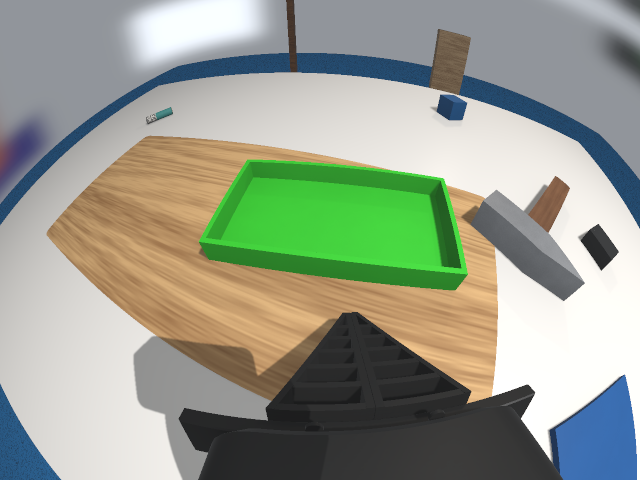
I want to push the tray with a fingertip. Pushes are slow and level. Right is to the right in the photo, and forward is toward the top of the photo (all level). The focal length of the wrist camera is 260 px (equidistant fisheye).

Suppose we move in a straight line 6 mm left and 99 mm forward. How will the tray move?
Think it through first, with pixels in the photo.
The push goes from [349, 324] to [333, 199].
In the photo, it goes mostly up.
The center of mass is at [337, 217]. Projected to the push's height, it's at [337, 211].
The push's line passes through the center of mass.
Pushing up, through the center of mass, slides it with almost no turn.
Answer: It slides along with almost no turn.

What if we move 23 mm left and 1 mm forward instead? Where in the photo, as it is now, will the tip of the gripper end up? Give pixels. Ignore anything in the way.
[306, 323]

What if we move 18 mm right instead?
[382, 322]
